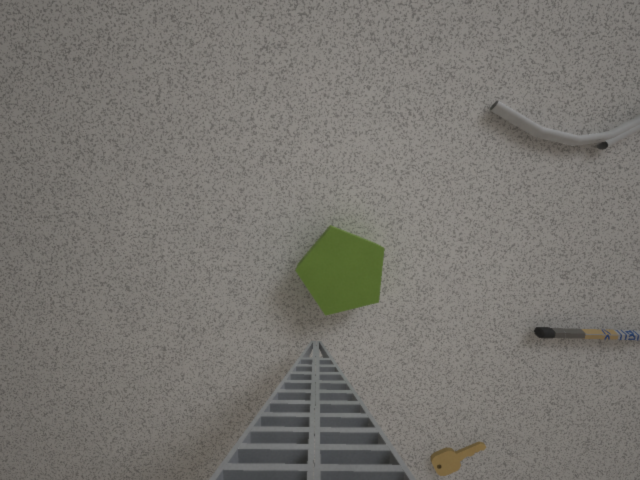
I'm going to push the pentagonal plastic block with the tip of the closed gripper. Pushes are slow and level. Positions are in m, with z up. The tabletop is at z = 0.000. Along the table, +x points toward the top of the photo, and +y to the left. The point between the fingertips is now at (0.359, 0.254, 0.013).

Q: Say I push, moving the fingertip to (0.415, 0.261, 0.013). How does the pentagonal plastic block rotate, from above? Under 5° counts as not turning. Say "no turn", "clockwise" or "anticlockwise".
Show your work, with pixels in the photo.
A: The push goes from (316, 343) to (305, 265).
In the photo, it goes mostly up.
The center of mass is at (341, 269).
The push's line passes left of the center of mass.
Pushing up, left of the center of mass, turns it clockwise.
Answer: clockwise

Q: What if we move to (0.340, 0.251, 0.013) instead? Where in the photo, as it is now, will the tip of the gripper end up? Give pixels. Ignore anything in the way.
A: (321, 368)

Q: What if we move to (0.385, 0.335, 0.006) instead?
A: (203, 304)

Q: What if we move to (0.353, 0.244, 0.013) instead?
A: (331, 351)
